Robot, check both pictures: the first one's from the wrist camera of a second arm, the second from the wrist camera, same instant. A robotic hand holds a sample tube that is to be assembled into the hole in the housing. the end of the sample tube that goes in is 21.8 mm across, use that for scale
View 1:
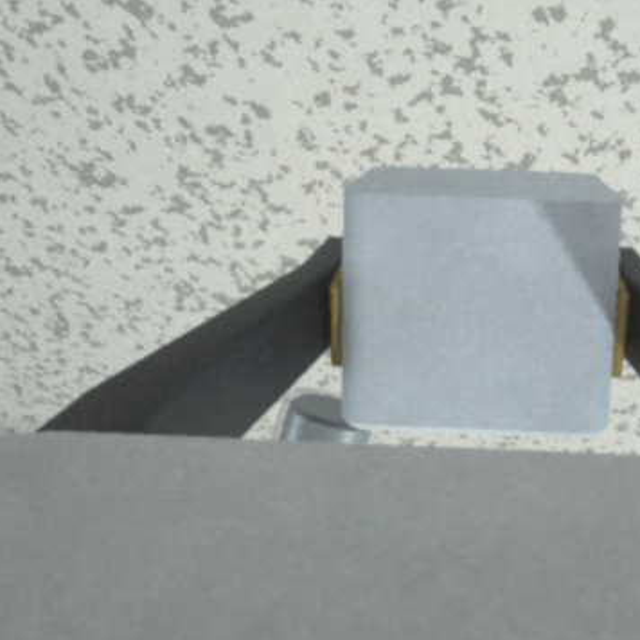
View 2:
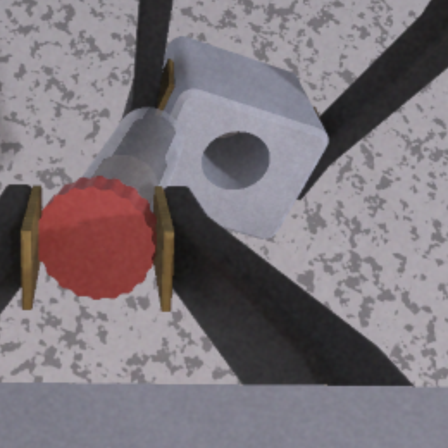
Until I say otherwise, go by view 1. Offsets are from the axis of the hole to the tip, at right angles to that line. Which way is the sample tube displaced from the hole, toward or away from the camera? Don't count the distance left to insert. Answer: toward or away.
away
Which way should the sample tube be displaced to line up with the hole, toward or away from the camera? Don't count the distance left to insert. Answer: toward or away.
toward
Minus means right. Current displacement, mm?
30 mm
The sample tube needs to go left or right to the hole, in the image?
Right
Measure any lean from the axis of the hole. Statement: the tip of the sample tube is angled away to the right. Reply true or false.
true
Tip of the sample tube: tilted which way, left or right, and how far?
16° to the right
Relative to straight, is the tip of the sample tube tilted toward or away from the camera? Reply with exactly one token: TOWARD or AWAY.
AWAY
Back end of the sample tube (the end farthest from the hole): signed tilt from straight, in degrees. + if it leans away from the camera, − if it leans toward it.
-6°
